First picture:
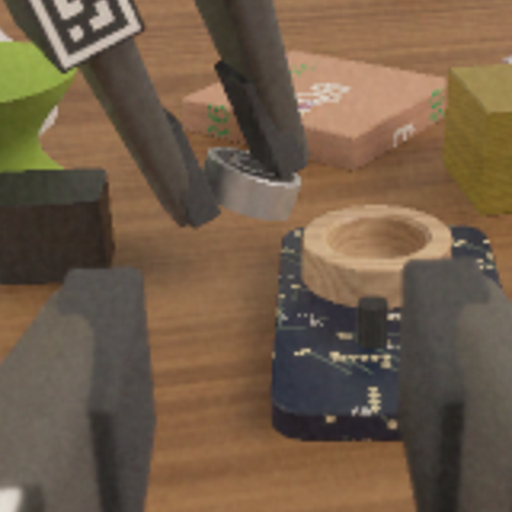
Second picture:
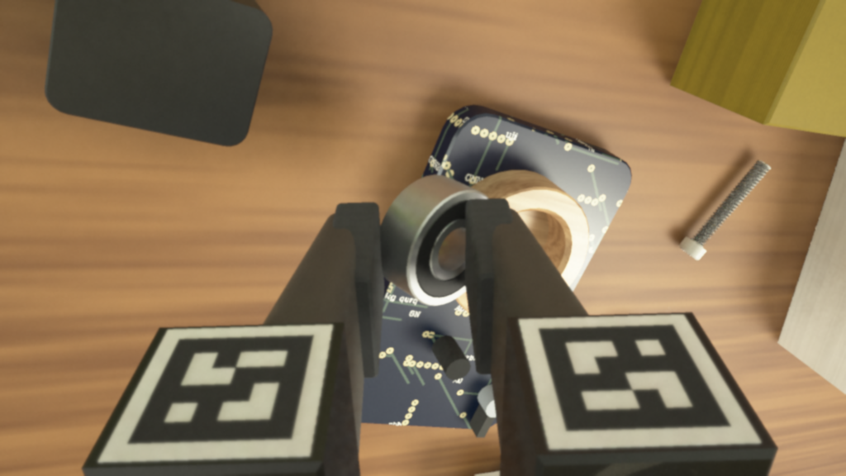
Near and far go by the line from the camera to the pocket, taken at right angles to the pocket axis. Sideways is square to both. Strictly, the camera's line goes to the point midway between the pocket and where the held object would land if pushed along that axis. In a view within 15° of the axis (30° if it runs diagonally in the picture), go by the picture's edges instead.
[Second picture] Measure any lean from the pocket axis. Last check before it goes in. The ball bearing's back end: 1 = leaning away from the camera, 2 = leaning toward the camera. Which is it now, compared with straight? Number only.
1

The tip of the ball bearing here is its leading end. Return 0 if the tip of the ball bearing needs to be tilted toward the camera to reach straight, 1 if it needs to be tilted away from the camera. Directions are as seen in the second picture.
1

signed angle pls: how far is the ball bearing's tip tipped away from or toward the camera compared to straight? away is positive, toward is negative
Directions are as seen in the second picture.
-13.4°

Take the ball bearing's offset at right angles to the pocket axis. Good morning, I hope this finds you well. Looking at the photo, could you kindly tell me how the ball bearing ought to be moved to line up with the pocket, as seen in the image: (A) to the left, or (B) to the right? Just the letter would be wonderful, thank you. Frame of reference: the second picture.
B

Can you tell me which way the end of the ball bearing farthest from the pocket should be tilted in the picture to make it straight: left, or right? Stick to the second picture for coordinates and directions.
Left

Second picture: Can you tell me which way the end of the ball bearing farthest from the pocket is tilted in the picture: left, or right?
Right

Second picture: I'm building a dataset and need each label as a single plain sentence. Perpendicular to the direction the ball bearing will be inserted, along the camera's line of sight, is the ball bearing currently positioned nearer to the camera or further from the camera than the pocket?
It is positioned nearer to the camera.

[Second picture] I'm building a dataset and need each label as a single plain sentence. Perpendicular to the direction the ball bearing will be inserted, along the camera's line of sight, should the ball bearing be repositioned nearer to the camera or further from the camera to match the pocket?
It should be repositioned further from the camera.

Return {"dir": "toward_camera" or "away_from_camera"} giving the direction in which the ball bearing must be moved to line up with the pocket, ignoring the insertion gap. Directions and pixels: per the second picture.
{"dir": "away_from_camera"}
